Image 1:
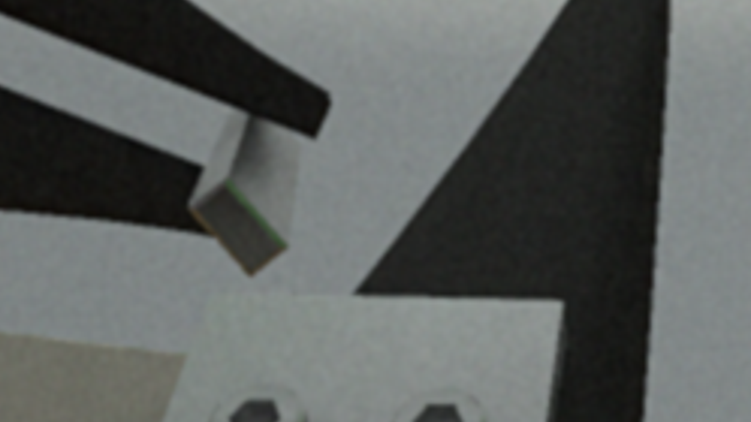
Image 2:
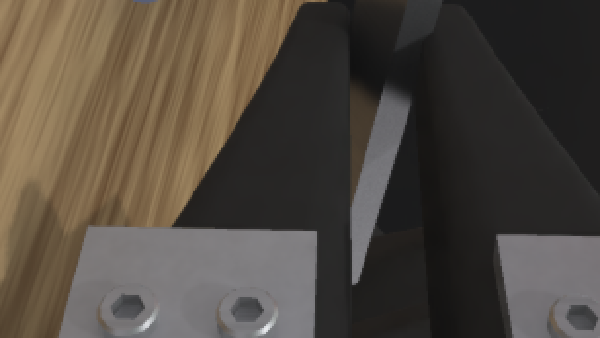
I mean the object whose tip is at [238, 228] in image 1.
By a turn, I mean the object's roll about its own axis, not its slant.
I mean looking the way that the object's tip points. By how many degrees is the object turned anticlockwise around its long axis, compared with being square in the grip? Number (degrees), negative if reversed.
27
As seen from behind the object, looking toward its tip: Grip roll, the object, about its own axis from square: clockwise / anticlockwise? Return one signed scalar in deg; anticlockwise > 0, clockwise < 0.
27
